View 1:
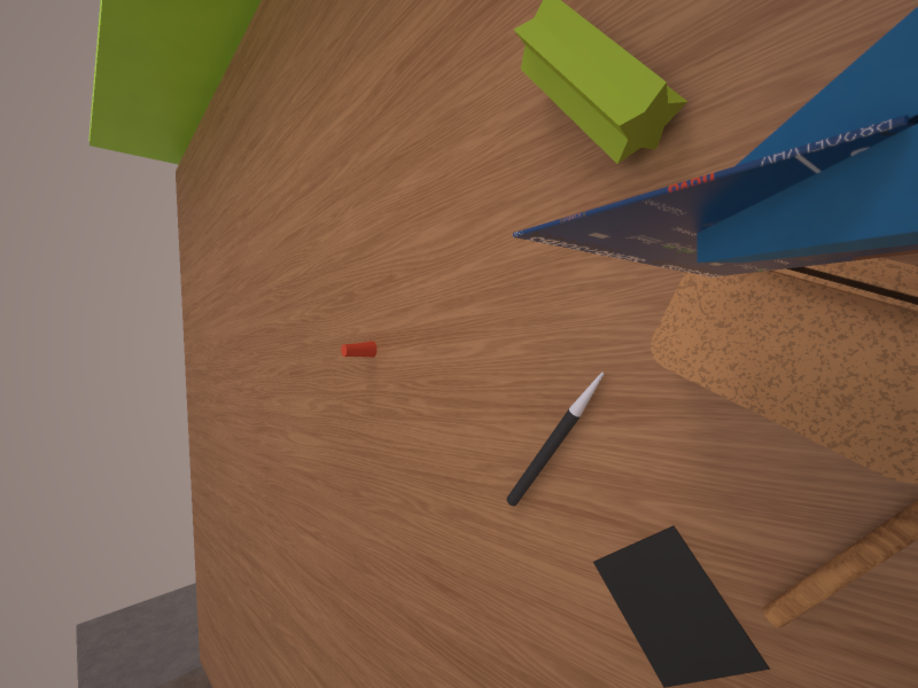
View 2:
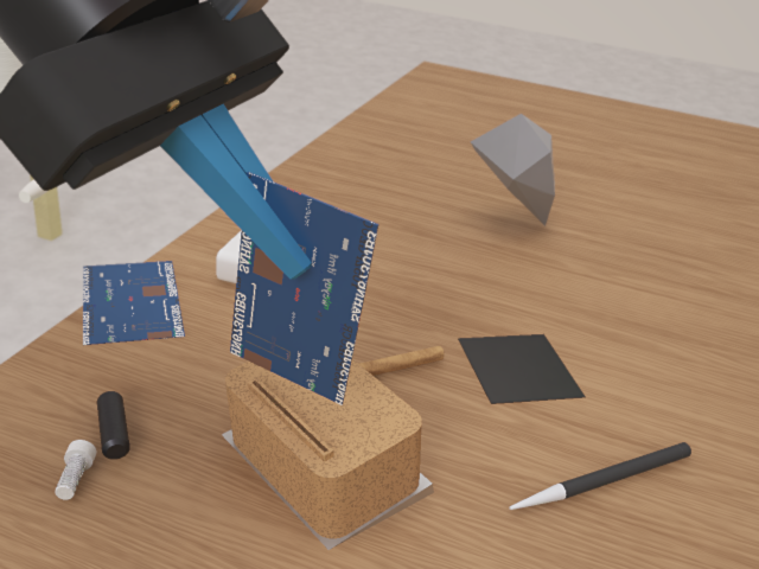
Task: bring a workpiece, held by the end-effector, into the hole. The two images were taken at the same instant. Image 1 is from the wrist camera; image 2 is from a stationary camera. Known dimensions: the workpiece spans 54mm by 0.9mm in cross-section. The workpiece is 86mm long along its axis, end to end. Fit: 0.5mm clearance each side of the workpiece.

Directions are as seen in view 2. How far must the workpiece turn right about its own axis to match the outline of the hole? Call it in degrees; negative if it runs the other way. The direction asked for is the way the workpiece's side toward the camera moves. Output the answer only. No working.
-25

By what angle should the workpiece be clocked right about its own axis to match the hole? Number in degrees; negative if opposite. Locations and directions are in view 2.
-25

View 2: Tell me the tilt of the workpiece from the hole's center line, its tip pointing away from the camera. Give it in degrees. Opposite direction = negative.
1

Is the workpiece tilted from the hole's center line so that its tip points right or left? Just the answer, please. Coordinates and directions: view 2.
left

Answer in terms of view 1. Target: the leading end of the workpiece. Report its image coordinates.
(821, 263)

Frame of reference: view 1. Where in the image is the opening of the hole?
(828, 276)

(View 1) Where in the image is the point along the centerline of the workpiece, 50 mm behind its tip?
(743, 234)

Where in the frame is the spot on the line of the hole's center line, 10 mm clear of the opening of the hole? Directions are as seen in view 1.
(824, 270)

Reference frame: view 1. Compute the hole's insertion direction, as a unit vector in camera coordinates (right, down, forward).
[0.70, 0.07, 0.71]

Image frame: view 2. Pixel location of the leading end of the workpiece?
(285, 378)

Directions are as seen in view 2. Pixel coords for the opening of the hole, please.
(288, 414)

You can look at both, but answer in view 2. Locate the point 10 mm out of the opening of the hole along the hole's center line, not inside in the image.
(286, 396)

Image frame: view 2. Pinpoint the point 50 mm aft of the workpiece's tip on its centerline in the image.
(299, 279)

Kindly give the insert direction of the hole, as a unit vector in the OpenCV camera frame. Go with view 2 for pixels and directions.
[0.00, 0.82, 0.57]

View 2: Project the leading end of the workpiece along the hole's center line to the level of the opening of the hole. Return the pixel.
(288, 414)

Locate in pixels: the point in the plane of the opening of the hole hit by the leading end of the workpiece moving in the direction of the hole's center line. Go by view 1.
(829, 277)
